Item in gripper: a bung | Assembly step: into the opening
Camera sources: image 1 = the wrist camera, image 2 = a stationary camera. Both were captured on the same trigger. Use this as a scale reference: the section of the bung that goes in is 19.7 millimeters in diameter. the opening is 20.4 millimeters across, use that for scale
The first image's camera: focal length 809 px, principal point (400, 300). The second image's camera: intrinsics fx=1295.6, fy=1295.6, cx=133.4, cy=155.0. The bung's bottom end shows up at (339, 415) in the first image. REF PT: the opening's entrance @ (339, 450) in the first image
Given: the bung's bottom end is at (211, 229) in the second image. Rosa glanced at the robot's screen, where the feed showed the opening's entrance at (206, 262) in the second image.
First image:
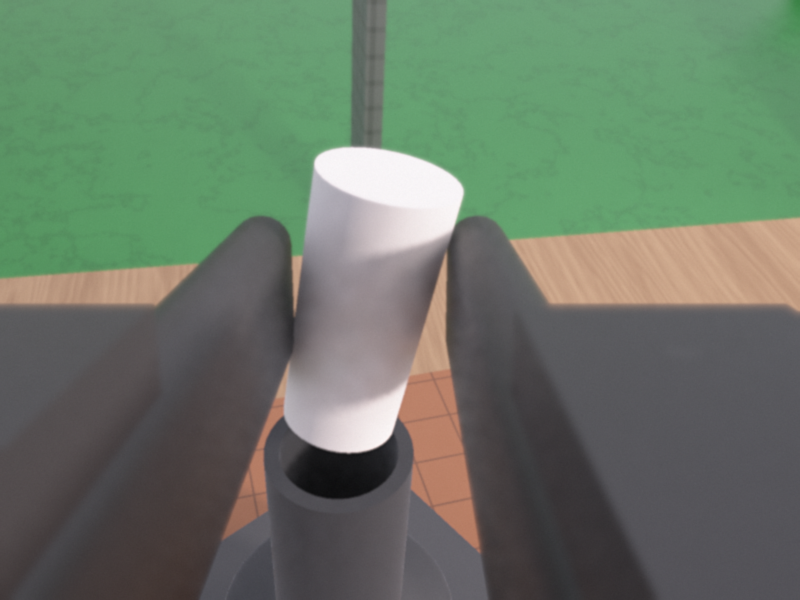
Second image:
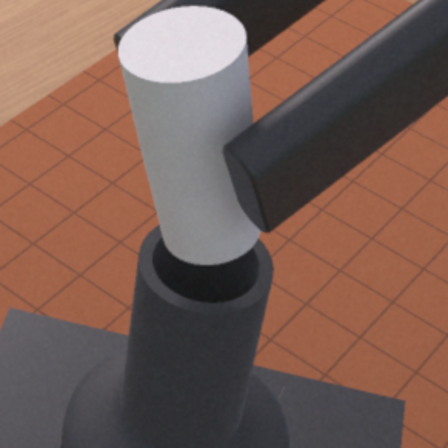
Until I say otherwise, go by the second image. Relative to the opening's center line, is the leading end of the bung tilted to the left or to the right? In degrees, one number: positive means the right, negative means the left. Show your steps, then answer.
Leading end at (211, 229)
30 mm back along its center line: (191, 101)
If it were straight, that would be at (233, 102)
The difference has a component of 42.3 px to the left
At about 5.96 px/mm, that's 42.3 / 5.96 = 7.1 mm
Its back end leans asin(7.1 / 30) = 14° that way, so its leading end points to the right
=> 14
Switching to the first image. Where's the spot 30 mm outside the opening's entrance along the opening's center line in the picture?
(339, 316)
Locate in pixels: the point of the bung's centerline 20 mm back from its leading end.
(361, 311)
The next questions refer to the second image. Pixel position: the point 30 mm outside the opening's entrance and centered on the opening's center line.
(226, 142)
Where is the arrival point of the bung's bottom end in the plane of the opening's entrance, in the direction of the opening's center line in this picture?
(206, 262)
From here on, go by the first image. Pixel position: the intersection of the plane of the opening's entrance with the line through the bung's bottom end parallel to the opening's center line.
(339, 450)
